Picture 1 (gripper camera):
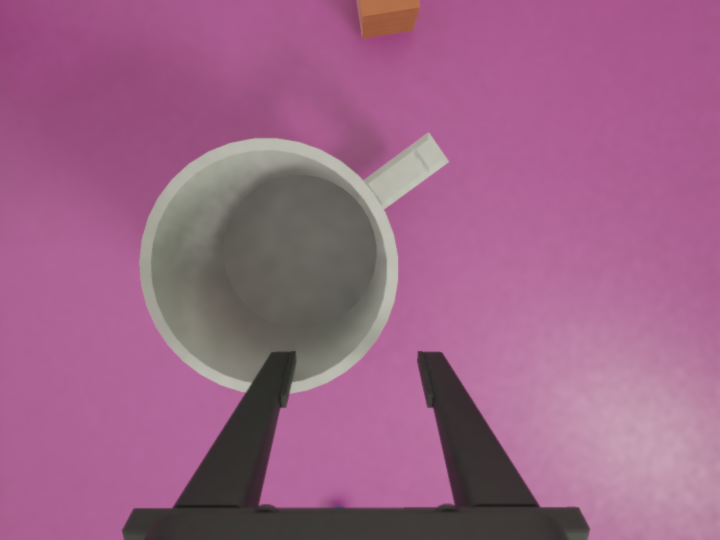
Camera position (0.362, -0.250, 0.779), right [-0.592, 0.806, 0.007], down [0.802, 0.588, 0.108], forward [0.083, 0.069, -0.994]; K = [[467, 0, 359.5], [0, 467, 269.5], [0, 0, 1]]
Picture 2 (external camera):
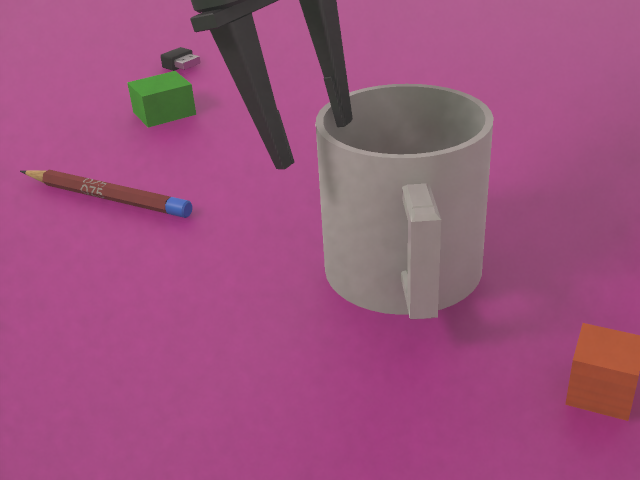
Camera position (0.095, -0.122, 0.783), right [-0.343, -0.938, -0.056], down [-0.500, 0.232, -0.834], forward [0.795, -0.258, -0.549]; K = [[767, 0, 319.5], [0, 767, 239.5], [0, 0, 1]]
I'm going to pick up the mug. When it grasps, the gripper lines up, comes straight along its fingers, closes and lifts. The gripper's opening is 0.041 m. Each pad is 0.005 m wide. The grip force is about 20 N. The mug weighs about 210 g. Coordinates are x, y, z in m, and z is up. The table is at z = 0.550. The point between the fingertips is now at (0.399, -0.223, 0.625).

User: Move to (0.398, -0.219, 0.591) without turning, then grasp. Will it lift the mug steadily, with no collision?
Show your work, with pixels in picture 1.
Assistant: Open fingertips: (316, 334) and (415, 334)
Their height above the table: 0.041 m
Way in: a finger hits the mug at (285, 394).
Answer: No
